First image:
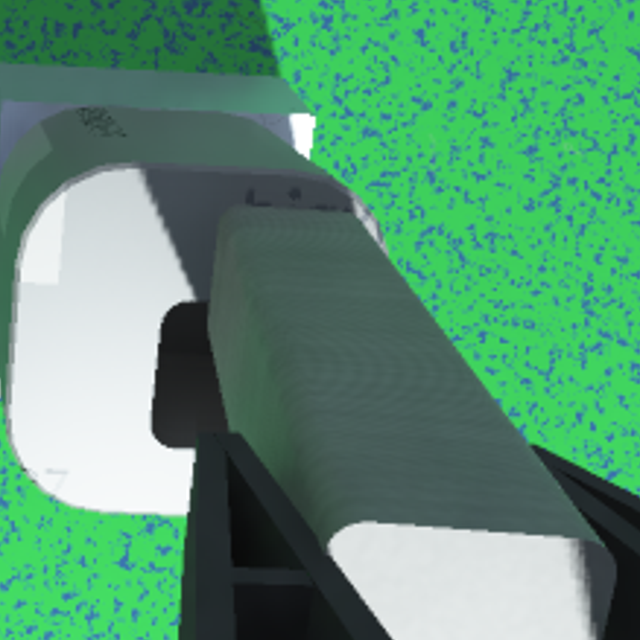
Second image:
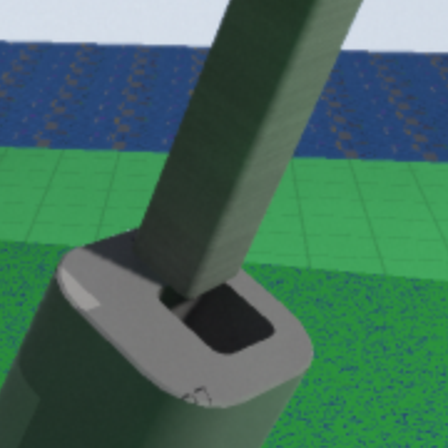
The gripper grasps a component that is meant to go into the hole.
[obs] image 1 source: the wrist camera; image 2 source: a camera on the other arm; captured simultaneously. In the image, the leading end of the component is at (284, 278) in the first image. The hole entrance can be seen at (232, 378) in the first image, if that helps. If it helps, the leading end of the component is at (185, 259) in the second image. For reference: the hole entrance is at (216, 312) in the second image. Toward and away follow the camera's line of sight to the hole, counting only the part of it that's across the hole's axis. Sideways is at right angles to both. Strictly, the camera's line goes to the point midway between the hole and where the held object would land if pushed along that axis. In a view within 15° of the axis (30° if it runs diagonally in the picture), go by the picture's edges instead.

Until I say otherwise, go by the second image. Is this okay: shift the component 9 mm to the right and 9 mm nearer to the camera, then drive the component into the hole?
Not yet. Tilt the component's back end 3.1° to the right and 5.9° further from the camera, pivoting on its leading end. Then make that move, and guide it straight in.

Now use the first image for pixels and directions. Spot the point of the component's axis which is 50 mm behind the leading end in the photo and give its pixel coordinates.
(345, 417)

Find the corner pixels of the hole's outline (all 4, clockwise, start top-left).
(163, 299), (321, 306), (299, 454), (147, 447)

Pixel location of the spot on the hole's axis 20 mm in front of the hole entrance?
(268, 436)

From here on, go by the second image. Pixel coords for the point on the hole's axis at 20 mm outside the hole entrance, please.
(262, 227)

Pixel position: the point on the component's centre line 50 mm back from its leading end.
(278, 40)

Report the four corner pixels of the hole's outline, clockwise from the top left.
(150, 292), (211, 269), (281, 332), (221, 359)

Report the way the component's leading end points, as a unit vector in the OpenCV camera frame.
[-0.24, 0.76, 0.61]

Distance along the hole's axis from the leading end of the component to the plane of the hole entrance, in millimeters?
1 mm

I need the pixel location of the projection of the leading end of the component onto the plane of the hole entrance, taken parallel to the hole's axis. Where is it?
(182, 264)

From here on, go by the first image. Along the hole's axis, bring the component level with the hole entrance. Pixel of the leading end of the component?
(281, 276)
